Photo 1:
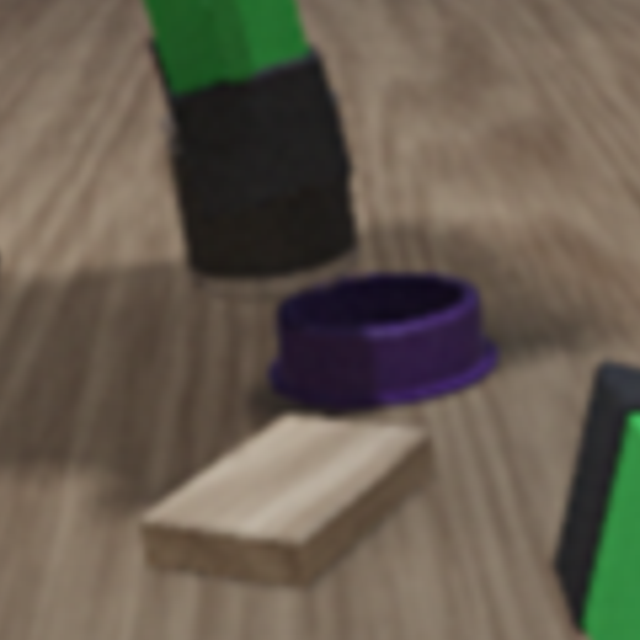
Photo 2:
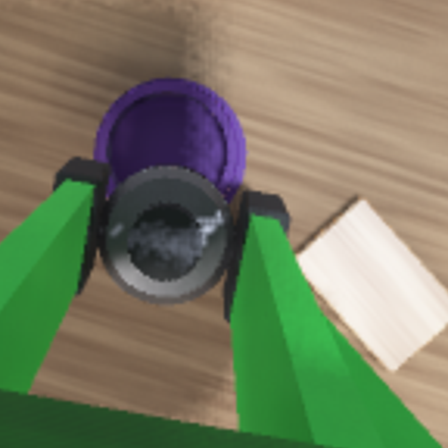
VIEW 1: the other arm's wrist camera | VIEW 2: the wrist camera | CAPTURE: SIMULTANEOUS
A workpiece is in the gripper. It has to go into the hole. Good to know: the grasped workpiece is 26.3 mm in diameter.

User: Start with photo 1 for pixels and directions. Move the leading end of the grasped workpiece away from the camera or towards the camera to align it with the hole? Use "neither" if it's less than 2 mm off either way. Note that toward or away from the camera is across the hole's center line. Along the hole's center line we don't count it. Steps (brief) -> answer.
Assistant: Leading end at [276, 274], hole at [376, 300]
Gap along the axis ≈ 7.5 mm
Pushed straight in, it lands at [282, 321]
Its miss has a component of 10.8 px towards the camera
Scale that way ≈ 1.89 px/mm
Offset = 10.8 / 1.89 = 5.7 mm
Answer: away
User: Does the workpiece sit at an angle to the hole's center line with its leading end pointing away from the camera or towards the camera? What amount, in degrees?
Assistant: 4° away
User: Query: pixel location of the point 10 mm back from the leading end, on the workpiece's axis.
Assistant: [267, 212]
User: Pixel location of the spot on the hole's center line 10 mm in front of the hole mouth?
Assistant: [370, 239]
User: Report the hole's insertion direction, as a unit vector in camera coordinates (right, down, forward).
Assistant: [0.09, 0.94, 0.32]
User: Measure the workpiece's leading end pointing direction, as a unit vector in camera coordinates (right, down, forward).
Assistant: [0.12, 0.91, 0.39]
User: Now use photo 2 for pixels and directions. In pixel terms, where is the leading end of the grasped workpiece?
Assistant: [168, 224]
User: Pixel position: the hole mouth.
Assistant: [166, 152]
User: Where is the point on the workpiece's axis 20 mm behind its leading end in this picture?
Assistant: [167, 233]
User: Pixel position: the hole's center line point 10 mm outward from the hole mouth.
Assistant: [163, 150]
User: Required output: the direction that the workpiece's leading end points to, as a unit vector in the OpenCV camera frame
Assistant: [-0.04, -0.06, 1.00]
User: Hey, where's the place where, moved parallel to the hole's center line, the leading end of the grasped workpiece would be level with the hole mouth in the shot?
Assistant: [171, 223]
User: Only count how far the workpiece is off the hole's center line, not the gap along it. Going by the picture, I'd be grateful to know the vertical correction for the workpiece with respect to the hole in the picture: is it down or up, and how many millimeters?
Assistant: Up, 16.0 mm
